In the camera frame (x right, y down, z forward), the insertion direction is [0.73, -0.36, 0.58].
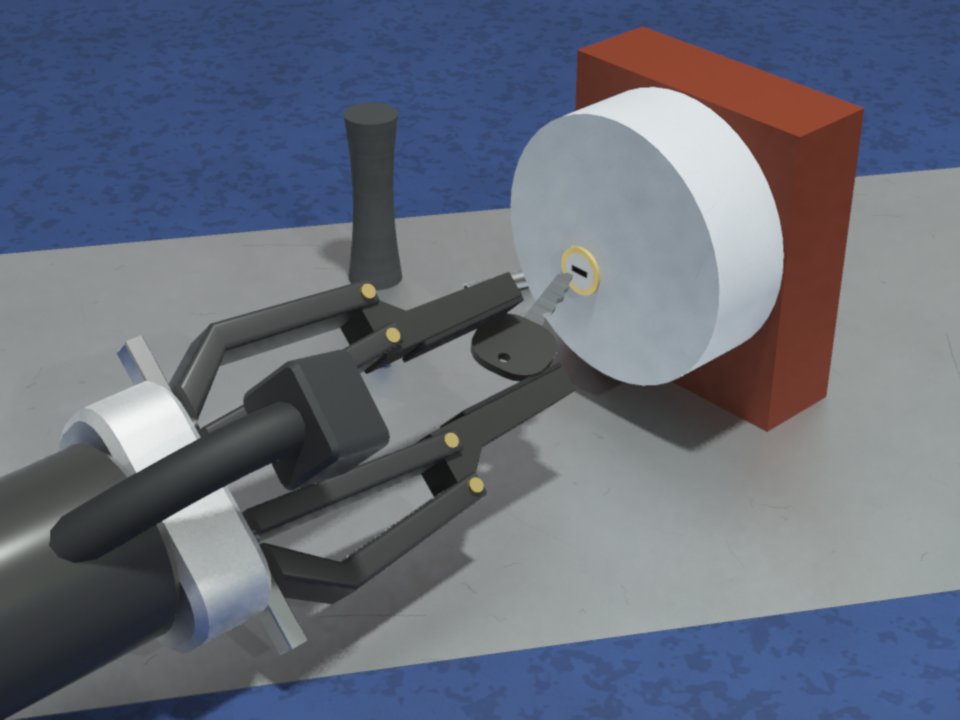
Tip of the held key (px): [569, 276]
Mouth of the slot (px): [579, 271]
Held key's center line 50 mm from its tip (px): [502, 362]
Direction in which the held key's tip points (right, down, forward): [0.45, -0.57, 0.69]
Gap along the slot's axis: 6.8 mm
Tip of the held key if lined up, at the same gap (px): [565, 278]
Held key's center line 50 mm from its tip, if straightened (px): [457, 328]
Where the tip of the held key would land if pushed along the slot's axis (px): [584, 269]
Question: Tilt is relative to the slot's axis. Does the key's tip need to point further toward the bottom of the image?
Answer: Yes
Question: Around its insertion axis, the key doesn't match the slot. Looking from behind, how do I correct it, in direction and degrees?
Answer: Counter-clockwise by 15°
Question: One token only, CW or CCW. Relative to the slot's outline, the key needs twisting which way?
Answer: CCW
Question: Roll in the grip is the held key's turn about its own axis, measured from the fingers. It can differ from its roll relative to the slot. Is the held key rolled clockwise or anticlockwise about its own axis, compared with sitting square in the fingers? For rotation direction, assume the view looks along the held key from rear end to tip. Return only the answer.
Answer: Anticlockwise
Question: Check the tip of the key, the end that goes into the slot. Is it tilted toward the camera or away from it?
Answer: Away from it
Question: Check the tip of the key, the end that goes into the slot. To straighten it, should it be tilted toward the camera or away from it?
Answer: Toward the camera
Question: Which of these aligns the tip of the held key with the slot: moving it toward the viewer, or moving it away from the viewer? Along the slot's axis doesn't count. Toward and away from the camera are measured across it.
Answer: Away
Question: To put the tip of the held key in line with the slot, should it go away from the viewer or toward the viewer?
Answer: Away
